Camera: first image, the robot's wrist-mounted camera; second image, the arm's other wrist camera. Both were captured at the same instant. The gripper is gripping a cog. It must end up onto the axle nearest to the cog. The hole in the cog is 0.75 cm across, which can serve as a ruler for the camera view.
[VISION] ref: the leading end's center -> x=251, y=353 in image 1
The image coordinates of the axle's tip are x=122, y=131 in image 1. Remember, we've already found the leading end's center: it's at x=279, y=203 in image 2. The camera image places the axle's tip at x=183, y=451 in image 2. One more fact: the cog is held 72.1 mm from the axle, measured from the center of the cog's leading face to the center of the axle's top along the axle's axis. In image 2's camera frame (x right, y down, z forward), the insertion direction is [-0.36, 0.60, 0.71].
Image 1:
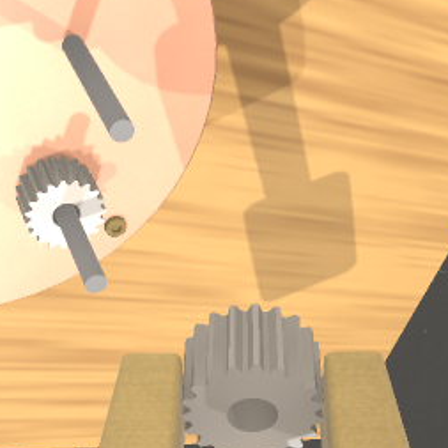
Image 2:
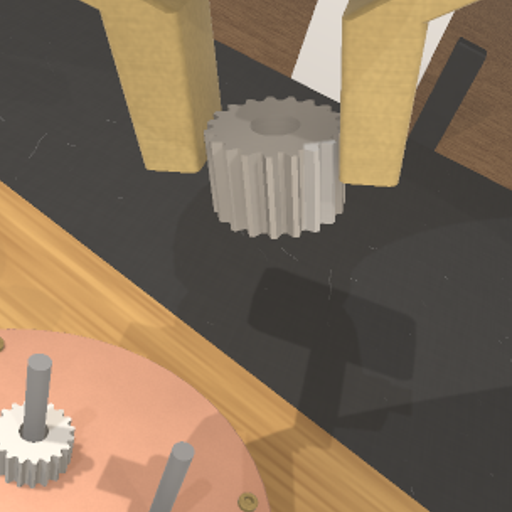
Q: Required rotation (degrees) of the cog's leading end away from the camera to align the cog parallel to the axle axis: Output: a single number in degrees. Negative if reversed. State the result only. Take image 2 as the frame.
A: 0
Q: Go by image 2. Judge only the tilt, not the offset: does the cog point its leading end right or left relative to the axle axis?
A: right
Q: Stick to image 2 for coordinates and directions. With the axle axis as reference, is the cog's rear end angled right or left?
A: left
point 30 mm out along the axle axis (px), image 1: x=167, y=209
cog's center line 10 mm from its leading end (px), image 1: x=252, y=401
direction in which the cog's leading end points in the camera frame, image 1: [-0.03, -0.68, 0.73]
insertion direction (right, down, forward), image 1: [-0.39, -0.64, 0.66]
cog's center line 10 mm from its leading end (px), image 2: x=276, y=143
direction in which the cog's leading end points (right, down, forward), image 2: [0.01, 0.70, 0.71]
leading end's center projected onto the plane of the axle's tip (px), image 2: x=184, y=447
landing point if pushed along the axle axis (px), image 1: x=121, y=127
